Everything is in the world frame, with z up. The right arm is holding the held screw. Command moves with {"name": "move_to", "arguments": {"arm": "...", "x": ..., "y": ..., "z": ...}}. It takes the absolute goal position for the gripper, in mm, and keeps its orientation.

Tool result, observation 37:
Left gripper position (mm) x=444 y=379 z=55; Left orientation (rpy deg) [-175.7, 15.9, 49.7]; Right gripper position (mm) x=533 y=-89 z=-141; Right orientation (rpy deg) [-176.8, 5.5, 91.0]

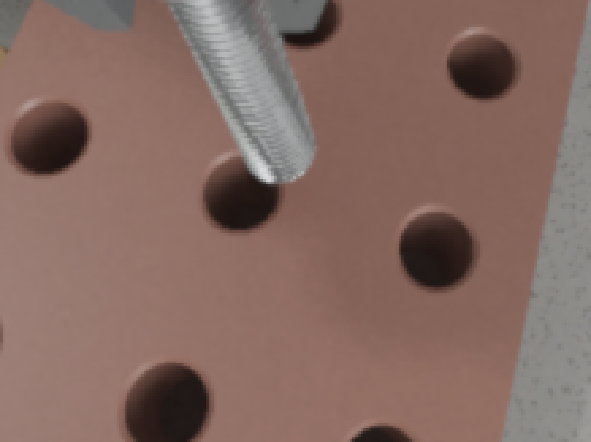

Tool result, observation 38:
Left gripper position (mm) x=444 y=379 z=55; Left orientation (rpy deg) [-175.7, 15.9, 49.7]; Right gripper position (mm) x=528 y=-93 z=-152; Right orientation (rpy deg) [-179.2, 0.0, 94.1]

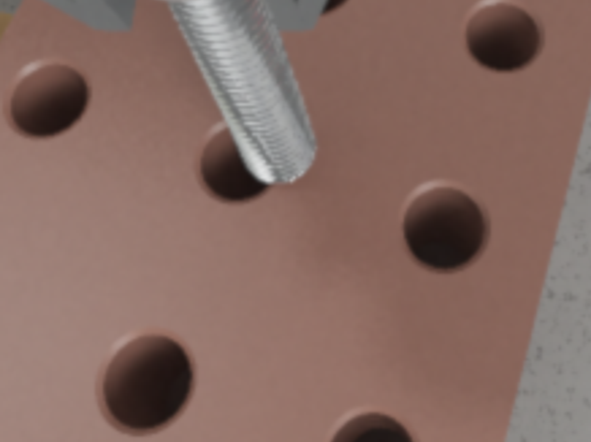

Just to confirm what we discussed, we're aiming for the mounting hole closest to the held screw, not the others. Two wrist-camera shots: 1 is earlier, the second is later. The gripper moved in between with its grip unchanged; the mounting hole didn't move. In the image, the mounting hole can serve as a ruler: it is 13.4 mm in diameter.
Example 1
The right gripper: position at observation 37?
x=533 y=-89 z=-141
